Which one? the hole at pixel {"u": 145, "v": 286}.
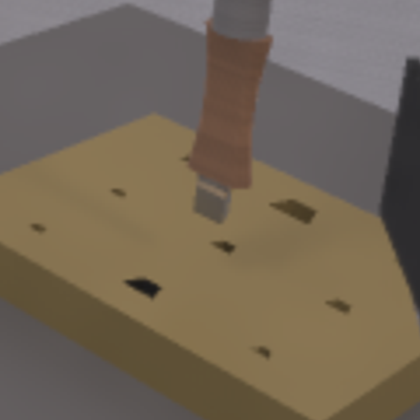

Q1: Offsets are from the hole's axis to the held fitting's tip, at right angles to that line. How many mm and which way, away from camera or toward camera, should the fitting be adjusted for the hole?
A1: 5.5 mm toward the camera.
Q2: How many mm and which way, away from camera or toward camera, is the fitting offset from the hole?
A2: 5.5 mm away from the camera.
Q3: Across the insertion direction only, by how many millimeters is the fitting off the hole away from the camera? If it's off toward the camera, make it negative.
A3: +5.5 mm
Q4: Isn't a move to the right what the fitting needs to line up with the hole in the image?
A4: No
